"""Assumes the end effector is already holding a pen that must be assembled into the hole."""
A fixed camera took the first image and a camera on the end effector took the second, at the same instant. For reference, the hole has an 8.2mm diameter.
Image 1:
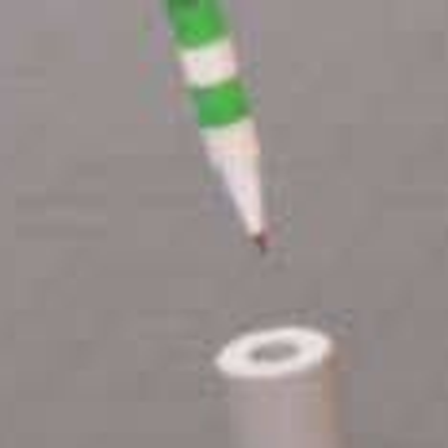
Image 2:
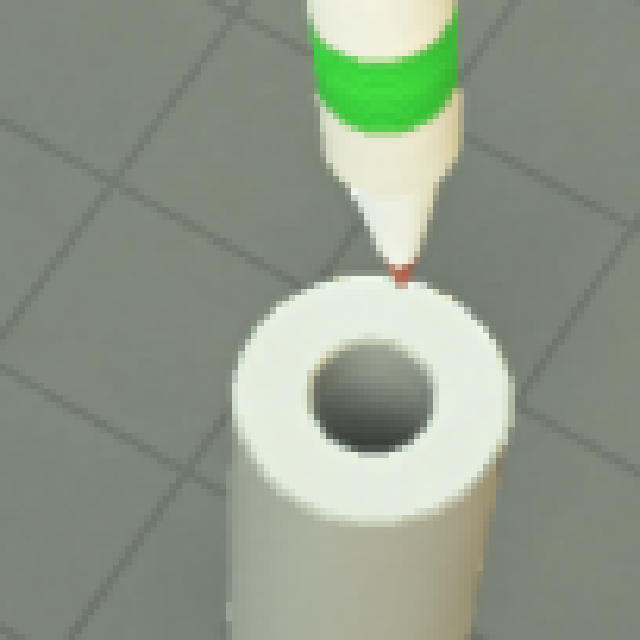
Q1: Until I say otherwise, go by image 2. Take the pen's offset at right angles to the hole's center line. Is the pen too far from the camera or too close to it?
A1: Too close to the camera, by 0.9 mm.
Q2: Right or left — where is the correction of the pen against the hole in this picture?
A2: Left
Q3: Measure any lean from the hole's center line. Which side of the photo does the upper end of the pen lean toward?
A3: The left.
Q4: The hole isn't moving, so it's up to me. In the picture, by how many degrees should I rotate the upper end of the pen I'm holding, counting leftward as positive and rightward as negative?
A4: -5.6°
